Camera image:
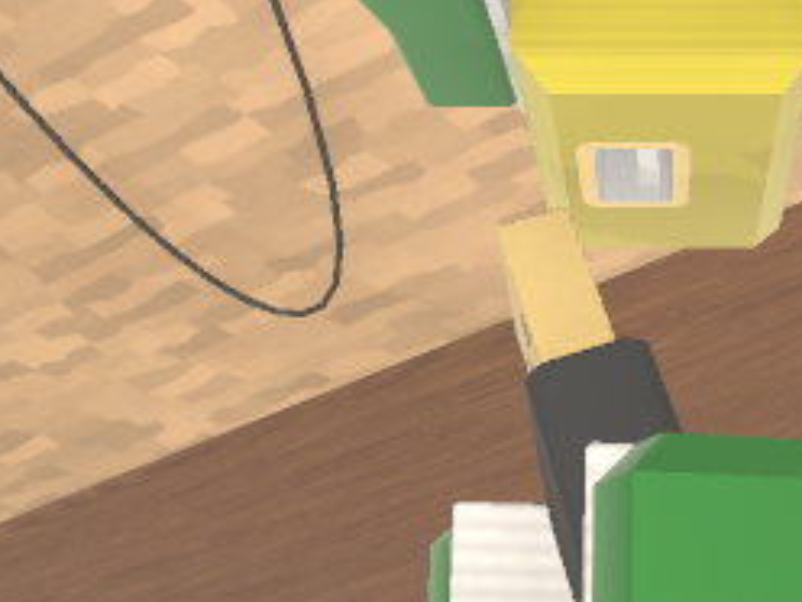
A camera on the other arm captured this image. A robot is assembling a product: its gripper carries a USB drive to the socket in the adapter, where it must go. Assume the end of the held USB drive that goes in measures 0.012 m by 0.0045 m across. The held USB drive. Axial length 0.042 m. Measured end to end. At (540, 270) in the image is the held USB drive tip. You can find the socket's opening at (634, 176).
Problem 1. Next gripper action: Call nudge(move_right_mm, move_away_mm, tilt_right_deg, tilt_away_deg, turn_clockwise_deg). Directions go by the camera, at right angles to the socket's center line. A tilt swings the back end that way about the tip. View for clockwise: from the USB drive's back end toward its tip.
nudge(5.9, -0.3, -17, 23, -1)

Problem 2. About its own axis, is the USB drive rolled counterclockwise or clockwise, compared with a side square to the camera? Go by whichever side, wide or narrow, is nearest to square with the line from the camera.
clockwise

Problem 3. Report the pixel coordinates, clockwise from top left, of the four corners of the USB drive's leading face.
(495, 224), (566, 203), (581, 312), (515, 332)

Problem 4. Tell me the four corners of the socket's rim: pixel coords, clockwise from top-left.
(592, 147), (672, 147), (672, 202), (599, 202)

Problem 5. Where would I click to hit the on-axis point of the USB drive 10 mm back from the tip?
(585, 402)

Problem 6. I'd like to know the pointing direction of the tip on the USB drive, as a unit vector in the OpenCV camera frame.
[-0.31, -0.68, 0.66]

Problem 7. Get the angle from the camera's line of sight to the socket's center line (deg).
74

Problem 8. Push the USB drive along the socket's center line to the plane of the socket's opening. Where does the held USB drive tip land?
(542, 176)
